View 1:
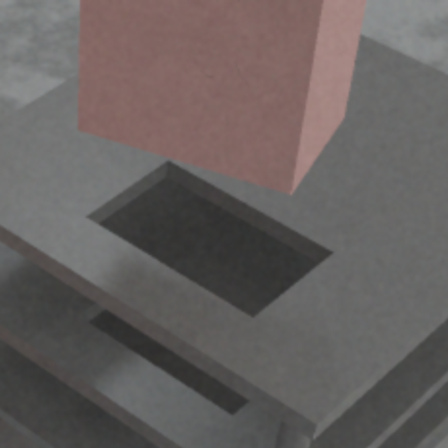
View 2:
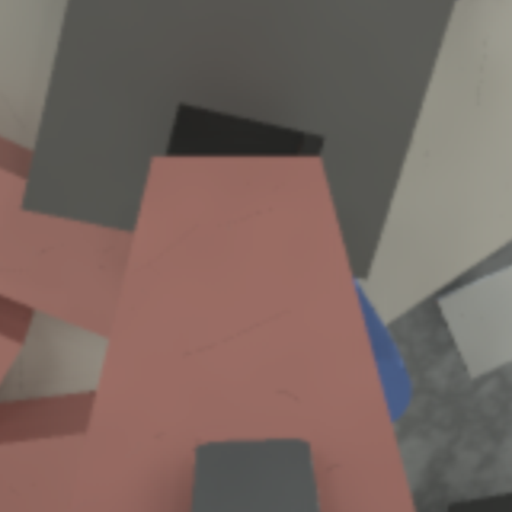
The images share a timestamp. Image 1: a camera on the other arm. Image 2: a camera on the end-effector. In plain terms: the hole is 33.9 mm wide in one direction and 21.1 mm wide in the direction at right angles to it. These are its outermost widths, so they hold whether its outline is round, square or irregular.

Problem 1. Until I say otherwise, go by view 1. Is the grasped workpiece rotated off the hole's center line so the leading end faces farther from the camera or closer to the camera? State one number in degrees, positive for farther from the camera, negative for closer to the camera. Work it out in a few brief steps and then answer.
Leading end at (210, 124)
10 mm back along its center line: (217, 64)
If it were straight, that would be at (219, 64)
The difference has a component of 0.3 px farther from the camera
At about 3.95 px/mm, that's 0.3 / 3.95 = 0.1 mm
Its tail end leans asin(0.1 / 10) = 1° that way, so its leading end points closer to the camera
Final answer: -1

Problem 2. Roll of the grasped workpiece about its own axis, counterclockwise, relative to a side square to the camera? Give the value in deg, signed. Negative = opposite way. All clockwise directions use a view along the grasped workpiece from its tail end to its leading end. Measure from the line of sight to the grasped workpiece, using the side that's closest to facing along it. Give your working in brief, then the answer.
Across its leading end, its midline runs from (109, 94) to (318, 155)
Square to the camera, that would run from (98, 116) to (326, 131)
So it's rolled about 21° clockwise
Final answer: -21

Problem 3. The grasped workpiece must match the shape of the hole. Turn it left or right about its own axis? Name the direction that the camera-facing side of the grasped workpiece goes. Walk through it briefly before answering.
Across its leading end, its midline runs from (109, 94) to (318, 155)
Matched to the hole, that would run from (124, 81) to (304, 169)
So it's rolled about 14° right
Final answer: left
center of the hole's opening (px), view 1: (208, 234)
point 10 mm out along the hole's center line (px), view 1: (216, 183)
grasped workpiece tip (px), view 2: (236, 204)
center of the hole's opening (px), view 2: (241, 163)
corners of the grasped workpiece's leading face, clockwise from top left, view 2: (152, 156), (320, 156), (317, 250), (154, 252)
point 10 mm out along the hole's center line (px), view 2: (243, 179)
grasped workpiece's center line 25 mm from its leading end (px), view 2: (237, 260)
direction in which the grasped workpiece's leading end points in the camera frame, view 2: [-0.08, -0.25, 0.97]
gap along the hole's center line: 20.8 mm
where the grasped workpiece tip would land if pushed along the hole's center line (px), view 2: (232, 168)
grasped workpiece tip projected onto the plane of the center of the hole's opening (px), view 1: (193, 234)

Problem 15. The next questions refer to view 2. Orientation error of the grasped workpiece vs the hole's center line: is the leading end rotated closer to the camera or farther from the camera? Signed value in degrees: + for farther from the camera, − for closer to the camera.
0

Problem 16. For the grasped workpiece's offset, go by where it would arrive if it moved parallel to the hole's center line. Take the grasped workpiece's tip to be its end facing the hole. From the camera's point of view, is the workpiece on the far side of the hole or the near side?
The far side

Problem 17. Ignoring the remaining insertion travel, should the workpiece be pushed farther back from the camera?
No.
